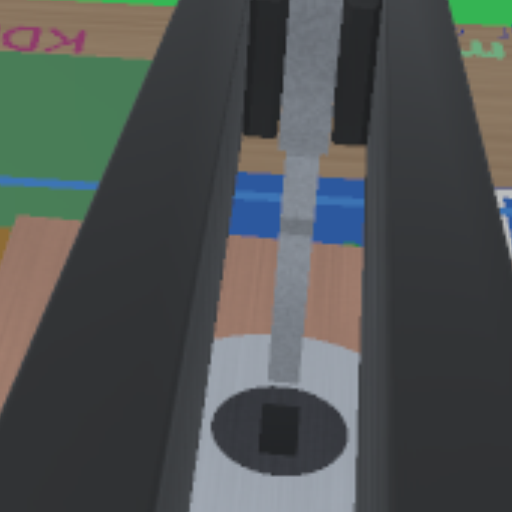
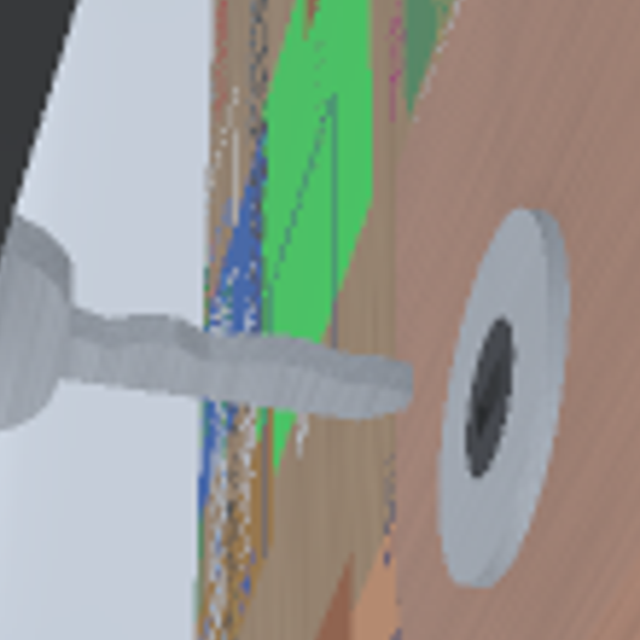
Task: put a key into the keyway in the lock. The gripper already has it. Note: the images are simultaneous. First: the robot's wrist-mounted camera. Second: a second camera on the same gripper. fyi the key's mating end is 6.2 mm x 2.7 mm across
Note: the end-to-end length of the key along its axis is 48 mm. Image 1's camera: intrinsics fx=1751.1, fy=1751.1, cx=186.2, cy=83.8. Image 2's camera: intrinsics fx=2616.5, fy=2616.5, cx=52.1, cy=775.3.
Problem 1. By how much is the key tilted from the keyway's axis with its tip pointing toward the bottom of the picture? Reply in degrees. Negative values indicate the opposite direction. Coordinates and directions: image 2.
0

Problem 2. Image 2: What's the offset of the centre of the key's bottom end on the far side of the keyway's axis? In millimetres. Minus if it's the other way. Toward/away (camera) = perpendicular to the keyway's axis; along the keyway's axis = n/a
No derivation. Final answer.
-0.1

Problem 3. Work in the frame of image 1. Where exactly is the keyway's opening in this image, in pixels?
[279, 429]

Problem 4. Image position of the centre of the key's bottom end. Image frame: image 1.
[283, 375]

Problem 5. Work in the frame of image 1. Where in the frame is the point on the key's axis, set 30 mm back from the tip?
[310, 72]

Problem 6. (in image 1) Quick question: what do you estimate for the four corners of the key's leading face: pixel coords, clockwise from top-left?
[268, 367], [299, 370], [298, 384], [267, 381]

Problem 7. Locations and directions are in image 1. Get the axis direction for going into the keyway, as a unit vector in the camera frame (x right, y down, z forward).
[-0.04, 0.88, 0.48]

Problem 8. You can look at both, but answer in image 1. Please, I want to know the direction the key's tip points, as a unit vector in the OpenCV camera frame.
[-0.04, 0.88, 0.48]

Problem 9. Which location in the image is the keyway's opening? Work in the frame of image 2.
[489, 398]

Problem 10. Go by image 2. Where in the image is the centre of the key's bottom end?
[410, 386]

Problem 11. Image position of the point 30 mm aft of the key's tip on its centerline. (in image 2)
[10, 331]

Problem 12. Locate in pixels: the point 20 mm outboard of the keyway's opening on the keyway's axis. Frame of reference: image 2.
[226, 362]

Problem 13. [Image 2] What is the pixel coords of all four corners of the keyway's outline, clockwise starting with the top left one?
[502, 352], [503, 389], [477, 443], [476, 406]

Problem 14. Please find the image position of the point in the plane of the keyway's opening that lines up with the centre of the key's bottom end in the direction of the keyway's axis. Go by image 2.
[490, 397]

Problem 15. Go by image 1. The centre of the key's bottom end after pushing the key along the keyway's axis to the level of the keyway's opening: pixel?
[278, 430]
